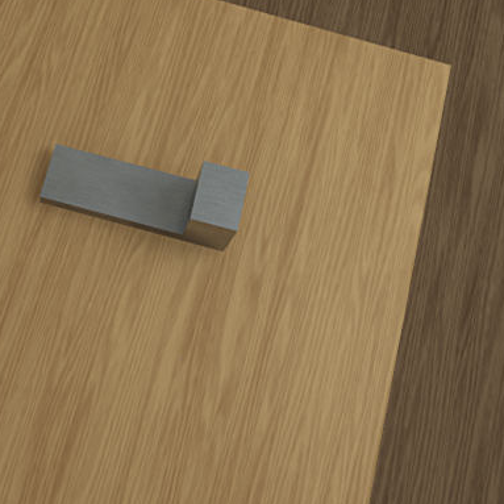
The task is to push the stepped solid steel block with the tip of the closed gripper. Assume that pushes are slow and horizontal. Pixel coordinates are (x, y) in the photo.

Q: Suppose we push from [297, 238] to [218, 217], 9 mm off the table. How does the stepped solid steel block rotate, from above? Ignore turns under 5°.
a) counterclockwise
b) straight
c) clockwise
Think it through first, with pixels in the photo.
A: In the photo, it goes mostly left.
The center of mass is at [167, 199]. Projected to the push's height, it's at [166, 203].
The push's line passes through the center of mass.
Pushing left, through the center of mass, slides it with almost no turn.
Answer: b
